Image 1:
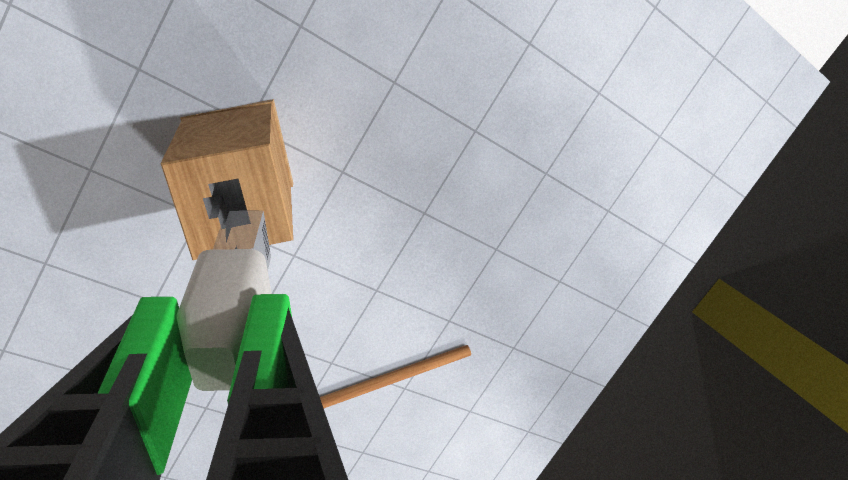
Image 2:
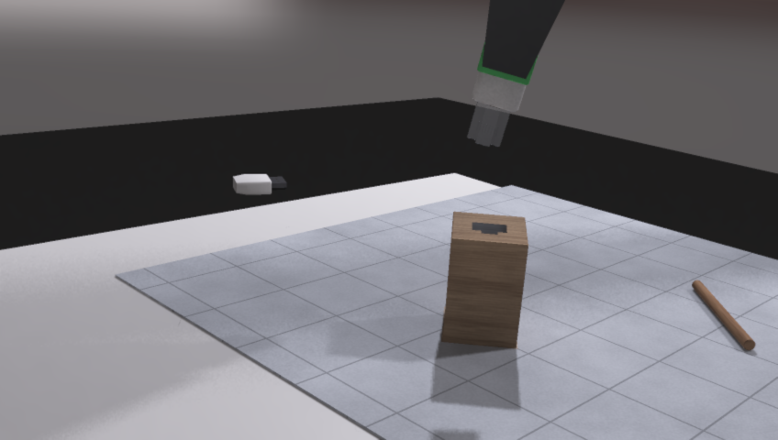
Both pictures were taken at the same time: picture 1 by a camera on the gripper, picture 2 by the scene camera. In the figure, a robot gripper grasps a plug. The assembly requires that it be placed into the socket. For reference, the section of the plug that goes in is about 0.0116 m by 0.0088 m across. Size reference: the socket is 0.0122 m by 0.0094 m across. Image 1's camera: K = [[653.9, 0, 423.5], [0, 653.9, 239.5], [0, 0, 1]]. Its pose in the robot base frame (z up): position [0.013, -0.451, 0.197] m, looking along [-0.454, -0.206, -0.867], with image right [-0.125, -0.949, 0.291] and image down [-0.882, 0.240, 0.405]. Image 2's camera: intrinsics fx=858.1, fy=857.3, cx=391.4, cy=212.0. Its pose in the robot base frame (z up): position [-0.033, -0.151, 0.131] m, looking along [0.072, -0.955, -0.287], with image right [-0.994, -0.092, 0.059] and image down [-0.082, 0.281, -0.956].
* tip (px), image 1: (251, 233)
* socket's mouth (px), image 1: (229, 204)
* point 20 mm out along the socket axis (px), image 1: (223, 239)
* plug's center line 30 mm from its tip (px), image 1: (221, 341)
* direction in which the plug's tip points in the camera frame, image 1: [-0.04, -0.60, 0.80]
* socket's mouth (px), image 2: (489, 227)
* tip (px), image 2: (484, 138)
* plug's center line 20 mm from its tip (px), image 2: (500, 86)
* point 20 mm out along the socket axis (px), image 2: (494, 173)
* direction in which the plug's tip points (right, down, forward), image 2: [-0.20, 0.82, 0.54]
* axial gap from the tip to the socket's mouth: 3.01 cm
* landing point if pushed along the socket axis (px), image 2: (476, 218)
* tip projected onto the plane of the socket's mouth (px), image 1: (255, 181)

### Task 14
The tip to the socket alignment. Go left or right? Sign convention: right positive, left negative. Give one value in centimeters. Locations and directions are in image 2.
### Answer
0.47

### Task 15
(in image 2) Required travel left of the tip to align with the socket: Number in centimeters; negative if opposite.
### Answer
-0.47

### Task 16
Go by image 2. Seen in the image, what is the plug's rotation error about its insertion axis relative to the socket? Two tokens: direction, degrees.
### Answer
clockwise 6

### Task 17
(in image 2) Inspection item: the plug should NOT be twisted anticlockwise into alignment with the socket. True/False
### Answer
False

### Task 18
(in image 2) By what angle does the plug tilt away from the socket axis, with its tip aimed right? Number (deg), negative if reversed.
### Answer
-10

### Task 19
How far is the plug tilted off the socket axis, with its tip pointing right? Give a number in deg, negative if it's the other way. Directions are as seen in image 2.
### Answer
-10

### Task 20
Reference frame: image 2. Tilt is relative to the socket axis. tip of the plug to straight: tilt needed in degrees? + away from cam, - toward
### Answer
-10°

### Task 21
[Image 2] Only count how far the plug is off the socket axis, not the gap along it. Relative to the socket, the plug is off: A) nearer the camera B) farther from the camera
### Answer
B

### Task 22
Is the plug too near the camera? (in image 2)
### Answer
No
